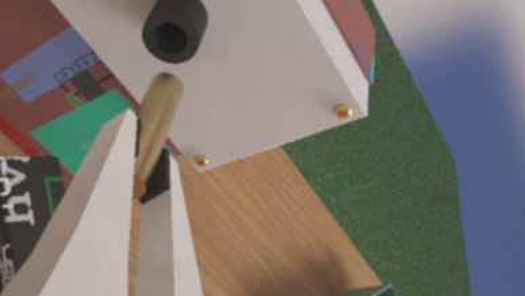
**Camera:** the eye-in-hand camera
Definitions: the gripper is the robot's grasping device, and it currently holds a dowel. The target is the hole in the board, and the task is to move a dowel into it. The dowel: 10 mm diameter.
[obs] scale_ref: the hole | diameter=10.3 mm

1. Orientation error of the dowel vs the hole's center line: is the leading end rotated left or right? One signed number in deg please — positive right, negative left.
0

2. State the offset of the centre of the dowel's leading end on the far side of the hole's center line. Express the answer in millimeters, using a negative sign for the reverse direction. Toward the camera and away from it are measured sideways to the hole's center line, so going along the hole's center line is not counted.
7.2

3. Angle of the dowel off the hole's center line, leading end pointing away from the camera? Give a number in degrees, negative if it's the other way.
0
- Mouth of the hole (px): (170, 38)
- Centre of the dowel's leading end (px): (167, 87)
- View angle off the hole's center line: 36°
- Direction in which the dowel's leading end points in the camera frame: [0.28, -0.73, 0.63]

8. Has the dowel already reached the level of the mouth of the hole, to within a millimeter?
No
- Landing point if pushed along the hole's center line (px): (177, 64)
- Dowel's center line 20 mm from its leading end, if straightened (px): (147, 133)
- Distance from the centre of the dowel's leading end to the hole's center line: 8.7 mm
